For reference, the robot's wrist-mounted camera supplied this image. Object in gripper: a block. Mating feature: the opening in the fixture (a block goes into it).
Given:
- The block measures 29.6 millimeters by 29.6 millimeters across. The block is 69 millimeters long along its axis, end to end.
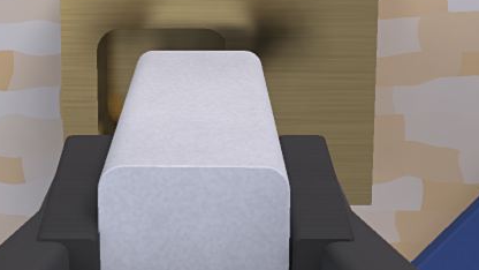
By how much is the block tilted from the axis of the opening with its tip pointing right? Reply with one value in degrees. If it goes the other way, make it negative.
1
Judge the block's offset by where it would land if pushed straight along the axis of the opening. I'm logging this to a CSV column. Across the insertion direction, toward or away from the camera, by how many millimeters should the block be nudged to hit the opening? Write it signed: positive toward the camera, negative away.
-0.7
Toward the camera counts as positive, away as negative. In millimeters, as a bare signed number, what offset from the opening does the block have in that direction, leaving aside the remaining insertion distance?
0.7
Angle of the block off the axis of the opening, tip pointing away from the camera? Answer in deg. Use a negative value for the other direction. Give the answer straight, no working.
-1
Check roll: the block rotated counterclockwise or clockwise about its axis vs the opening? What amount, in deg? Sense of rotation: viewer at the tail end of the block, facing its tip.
0 degrees
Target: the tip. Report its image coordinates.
(199,110)
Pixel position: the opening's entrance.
(162,92)
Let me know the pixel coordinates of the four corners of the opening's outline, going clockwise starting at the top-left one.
(96,28), (228,28), (228,155), (98,155)
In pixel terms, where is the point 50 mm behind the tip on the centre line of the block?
(195,203)
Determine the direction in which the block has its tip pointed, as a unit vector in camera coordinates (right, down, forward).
[0.02, -0.16, 0.99]
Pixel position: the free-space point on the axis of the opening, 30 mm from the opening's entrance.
(157,133)
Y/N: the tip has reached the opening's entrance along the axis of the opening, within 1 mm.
no
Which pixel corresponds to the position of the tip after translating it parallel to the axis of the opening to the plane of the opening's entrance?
(199,92)
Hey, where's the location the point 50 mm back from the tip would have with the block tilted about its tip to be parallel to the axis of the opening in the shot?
(199,200)
